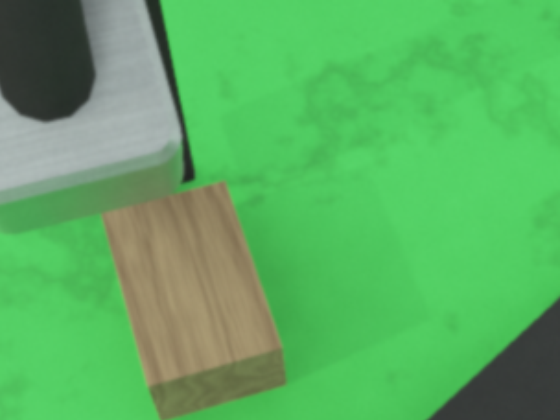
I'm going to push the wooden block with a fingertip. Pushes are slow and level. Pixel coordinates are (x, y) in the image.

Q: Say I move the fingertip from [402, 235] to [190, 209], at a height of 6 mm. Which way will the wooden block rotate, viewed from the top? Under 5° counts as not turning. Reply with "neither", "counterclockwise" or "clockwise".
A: counterclockwise
